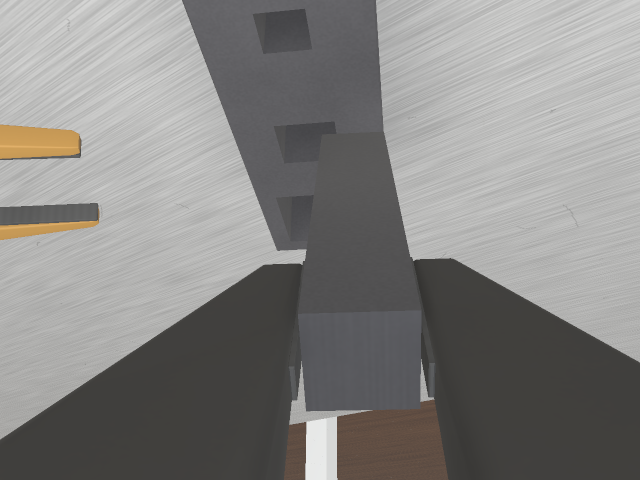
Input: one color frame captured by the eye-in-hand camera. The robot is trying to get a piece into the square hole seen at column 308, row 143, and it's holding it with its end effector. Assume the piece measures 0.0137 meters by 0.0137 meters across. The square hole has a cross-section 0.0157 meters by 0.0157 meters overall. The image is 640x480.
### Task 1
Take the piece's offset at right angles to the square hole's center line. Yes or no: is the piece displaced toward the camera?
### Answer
Yes
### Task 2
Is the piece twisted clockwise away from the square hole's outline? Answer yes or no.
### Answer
Yes
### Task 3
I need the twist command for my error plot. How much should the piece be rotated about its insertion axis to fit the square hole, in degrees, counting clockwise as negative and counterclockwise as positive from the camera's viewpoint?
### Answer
3.1°
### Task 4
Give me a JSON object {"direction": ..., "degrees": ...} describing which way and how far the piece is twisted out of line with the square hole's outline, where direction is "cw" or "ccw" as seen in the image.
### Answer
{"direction": "cw", "degrees": 3.1}
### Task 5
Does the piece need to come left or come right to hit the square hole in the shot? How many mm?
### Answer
Left, 11.1 mm
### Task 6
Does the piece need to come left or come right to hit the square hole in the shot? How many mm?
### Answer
Left, 11.1 mm
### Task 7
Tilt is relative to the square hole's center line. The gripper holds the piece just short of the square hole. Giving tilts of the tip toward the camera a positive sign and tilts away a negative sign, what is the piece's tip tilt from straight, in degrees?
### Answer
-35.1°
